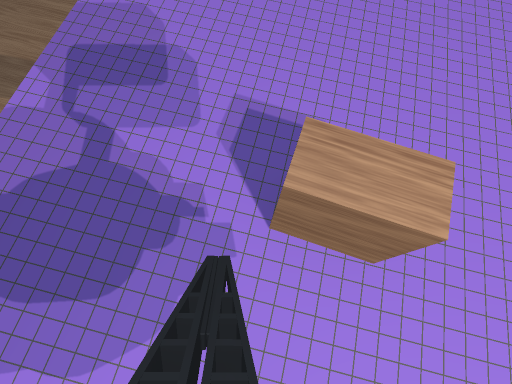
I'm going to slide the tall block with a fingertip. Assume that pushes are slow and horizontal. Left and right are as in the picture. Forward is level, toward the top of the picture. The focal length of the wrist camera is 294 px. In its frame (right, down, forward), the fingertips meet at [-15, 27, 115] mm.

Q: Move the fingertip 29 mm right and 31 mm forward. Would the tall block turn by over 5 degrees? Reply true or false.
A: true

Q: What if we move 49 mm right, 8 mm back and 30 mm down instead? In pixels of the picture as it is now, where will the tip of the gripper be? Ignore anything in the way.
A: [323, 287]

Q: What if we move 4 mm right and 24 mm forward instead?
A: [230, 204]
